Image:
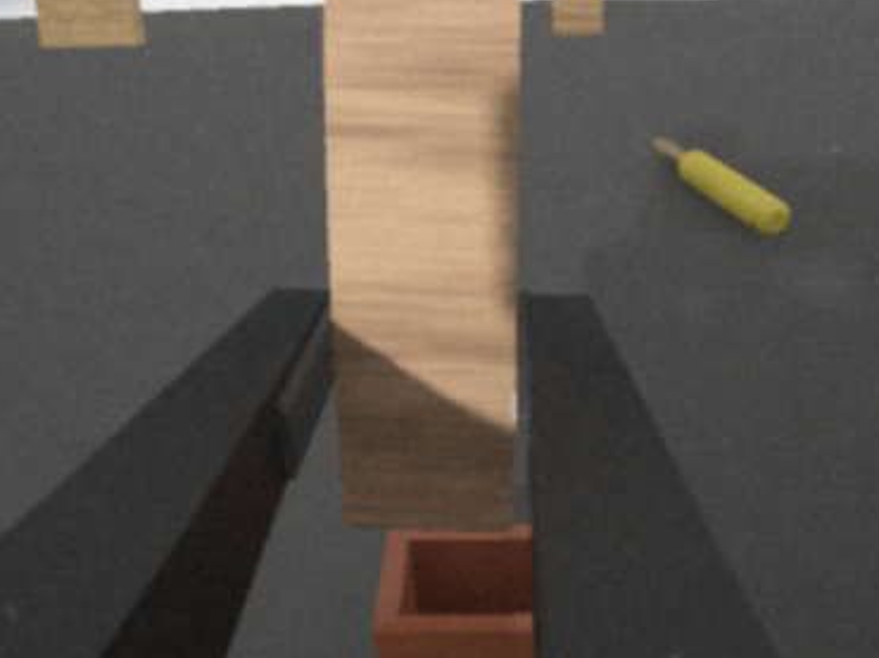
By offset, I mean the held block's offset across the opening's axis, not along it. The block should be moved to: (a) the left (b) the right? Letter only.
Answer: b
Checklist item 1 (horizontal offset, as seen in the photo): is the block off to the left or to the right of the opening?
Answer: Left
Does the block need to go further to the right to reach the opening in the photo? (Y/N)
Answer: Y
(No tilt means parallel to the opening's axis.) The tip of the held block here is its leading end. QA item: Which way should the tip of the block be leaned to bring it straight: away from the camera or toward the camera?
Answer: The tip should be leaned 7.4° away from the camera.
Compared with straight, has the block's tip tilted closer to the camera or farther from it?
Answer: Closer to the camera.
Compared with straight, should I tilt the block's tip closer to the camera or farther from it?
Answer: Farther from the camera.
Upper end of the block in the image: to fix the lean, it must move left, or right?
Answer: left
